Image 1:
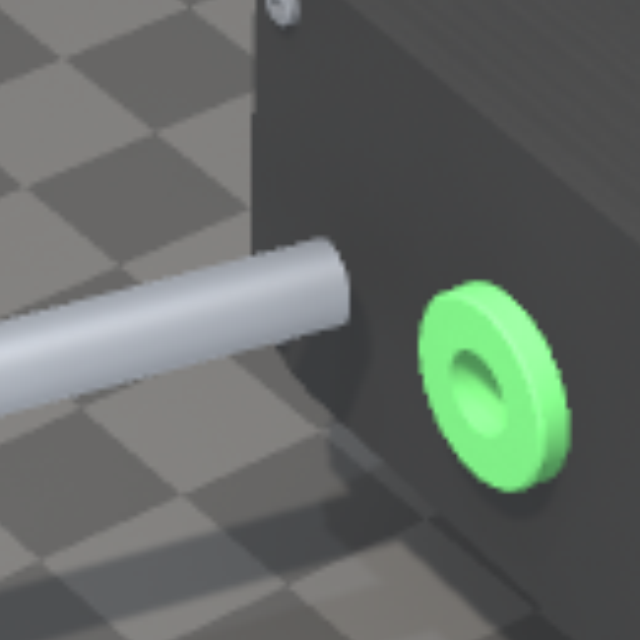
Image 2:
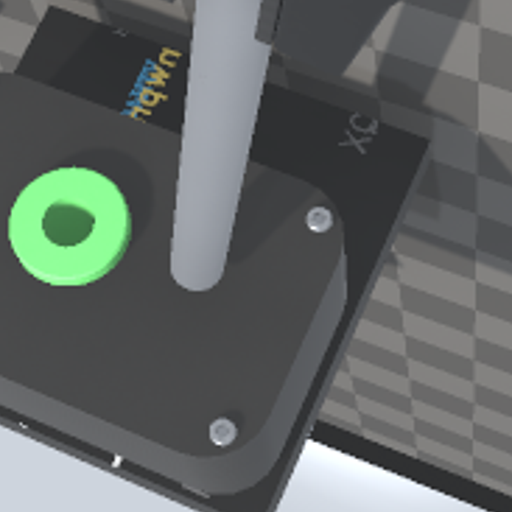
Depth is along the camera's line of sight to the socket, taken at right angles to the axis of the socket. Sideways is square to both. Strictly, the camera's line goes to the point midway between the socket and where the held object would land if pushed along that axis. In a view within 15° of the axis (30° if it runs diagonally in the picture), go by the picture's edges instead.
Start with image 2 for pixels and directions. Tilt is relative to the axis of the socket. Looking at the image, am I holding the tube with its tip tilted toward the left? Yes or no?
Yes
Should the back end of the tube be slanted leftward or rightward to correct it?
It should be slanted leftward.
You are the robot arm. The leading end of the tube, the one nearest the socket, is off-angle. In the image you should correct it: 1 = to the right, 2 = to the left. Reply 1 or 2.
1
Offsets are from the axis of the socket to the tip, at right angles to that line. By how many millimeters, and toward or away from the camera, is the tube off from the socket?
15 mm toward the camera.
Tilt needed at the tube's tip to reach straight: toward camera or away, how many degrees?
Toward, 7°
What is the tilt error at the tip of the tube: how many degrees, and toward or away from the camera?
7° away from the camera
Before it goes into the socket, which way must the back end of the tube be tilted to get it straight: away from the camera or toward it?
The back end must be tilted 7° away from the camera.
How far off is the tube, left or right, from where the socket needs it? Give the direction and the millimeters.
16 mm right
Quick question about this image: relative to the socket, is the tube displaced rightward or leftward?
It's displaced rightward.
